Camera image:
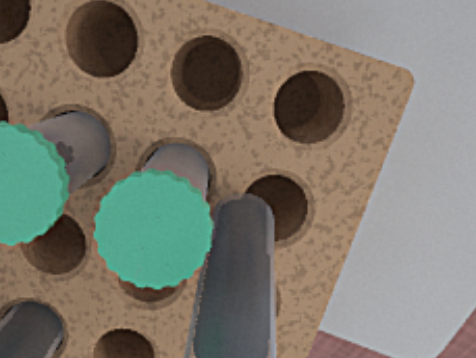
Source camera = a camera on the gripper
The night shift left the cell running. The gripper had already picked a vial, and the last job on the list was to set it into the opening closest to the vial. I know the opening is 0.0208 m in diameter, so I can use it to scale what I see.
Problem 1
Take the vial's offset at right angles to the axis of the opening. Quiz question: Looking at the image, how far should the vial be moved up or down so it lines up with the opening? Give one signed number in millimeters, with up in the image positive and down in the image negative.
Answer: +3.2 mm
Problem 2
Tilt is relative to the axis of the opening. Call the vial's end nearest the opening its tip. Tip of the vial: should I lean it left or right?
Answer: Left.
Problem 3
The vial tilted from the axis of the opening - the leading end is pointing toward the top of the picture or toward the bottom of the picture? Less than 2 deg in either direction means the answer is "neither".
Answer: up
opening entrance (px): [274, 209]
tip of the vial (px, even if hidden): [242, 221]
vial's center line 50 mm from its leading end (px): [234, 307]
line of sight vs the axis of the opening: 13 deg
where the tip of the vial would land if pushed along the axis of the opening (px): [242, 220]
